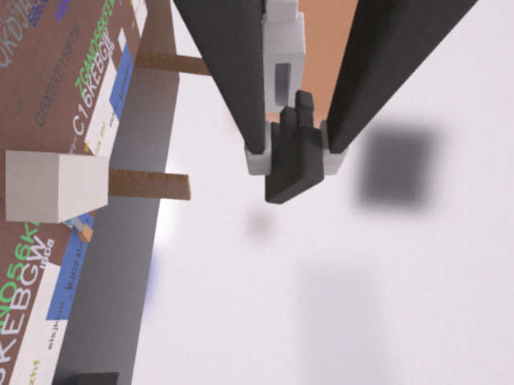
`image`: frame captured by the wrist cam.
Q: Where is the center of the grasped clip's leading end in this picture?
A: [289, 110]
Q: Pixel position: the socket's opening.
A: [282, 87]
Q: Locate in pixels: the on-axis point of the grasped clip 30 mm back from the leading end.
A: [290, 173]
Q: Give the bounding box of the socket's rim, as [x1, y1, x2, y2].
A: [274, 62, 291, 106]
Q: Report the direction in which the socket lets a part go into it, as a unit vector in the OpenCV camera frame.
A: [0.02, -0.94, 0.33]
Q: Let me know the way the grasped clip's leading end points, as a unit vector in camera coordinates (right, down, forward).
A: [0.02, -0.94, 0.33]
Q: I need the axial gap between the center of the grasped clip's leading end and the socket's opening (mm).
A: 19 mm
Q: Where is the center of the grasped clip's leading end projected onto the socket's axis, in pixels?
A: [282, 121]
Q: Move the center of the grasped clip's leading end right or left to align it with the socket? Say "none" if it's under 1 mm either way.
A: left
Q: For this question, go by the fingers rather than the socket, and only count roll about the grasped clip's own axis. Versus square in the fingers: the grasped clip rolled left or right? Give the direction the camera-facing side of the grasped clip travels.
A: right
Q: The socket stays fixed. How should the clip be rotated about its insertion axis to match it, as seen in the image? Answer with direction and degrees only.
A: counterclockwise 25.5 degrees
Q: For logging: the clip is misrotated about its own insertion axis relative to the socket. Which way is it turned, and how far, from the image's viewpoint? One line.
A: clockwise 25.5 degrees
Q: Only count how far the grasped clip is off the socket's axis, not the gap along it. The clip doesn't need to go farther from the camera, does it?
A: Yes, it does.
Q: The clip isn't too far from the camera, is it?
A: No, it isn't.
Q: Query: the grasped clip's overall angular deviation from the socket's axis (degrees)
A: 0.0°
